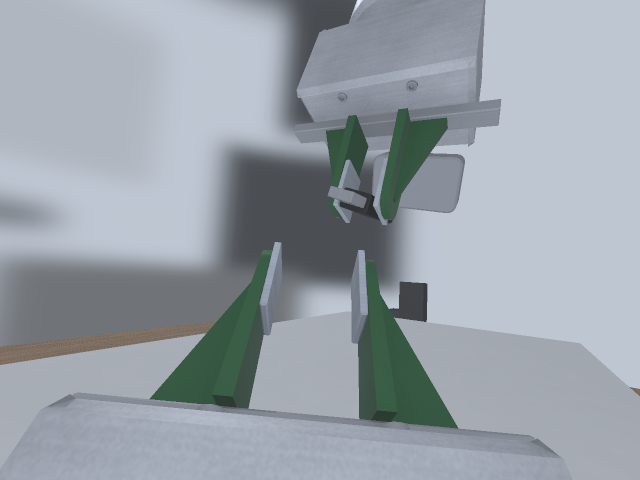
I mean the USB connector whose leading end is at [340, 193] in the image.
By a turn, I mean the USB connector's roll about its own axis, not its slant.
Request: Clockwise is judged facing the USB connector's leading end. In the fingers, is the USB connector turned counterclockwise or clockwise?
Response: clockwise
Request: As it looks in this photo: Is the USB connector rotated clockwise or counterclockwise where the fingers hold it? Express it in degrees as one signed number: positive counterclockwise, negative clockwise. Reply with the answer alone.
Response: -15
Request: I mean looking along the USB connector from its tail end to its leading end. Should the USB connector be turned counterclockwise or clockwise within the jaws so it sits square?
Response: clockwise
